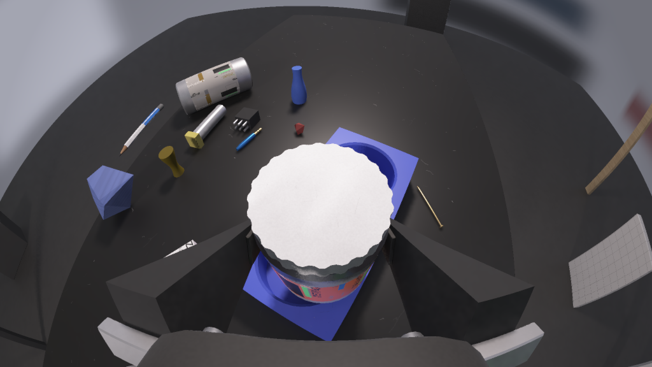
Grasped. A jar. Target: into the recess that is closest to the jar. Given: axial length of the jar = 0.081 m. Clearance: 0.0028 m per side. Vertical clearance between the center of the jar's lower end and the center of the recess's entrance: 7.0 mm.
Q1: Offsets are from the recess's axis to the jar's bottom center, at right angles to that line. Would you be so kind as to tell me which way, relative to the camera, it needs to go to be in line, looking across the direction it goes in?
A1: Away from the camera
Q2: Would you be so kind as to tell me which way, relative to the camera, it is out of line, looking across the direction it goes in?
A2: Toward the camera
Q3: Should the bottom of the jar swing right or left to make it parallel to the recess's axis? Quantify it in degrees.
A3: 0°
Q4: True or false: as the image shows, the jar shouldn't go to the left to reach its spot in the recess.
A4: False
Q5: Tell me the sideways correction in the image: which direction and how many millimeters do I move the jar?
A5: Left, 13.7 mm
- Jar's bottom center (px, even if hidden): (322, 259)
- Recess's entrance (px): (302, 257)
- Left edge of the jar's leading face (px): (280, 265)
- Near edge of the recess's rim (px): (309, 303)
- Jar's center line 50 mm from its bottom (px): (321, 229)
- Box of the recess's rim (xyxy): [257, 217, 349, 303]
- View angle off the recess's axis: 19°
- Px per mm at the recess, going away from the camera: 1.3
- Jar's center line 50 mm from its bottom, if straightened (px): (320, 228)
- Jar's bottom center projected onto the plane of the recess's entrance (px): (322, 262)
